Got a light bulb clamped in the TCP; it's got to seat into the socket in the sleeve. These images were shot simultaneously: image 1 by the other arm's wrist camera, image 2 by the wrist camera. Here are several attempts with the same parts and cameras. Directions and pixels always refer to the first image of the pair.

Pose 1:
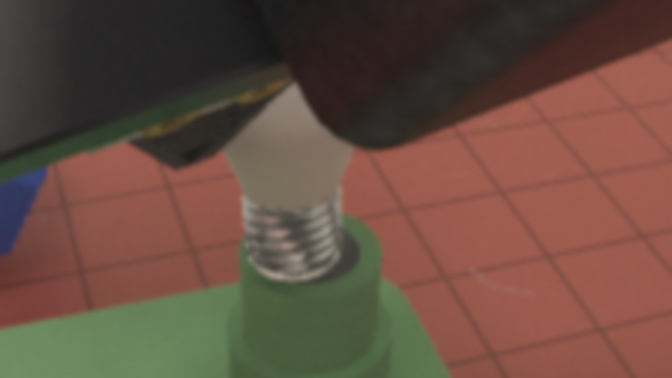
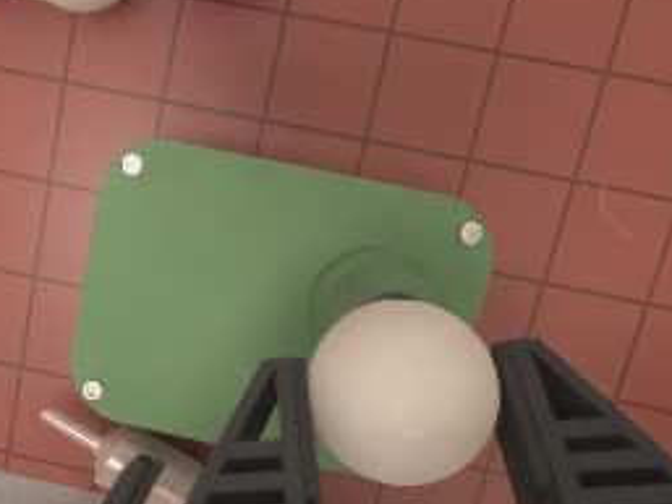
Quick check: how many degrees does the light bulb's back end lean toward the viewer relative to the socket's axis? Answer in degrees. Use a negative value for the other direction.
+2.7
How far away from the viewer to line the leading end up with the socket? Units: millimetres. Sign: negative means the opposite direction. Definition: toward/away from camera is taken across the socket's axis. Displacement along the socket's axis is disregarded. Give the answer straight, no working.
+1.3
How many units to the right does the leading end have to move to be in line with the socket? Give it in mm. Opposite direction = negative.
+2.1
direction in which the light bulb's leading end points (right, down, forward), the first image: [0.05, 0.73, 0.68]

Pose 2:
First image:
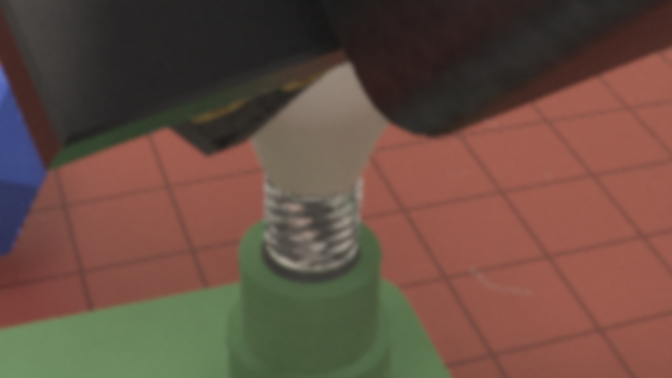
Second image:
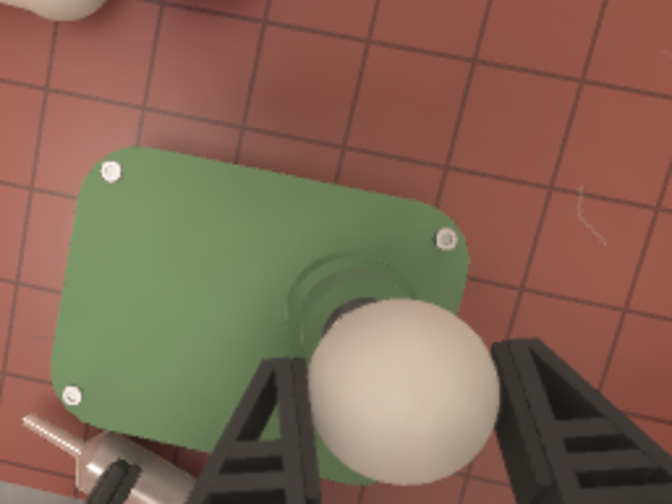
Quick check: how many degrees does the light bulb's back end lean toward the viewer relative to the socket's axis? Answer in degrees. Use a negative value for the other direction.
+0.1
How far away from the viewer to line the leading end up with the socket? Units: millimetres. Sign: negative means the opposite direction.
-0.1
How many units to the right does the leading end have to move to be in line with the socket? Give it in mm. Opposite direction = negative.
-0.2
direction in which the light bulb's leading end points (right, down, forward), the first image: [0.01, 0.76, 0.65]
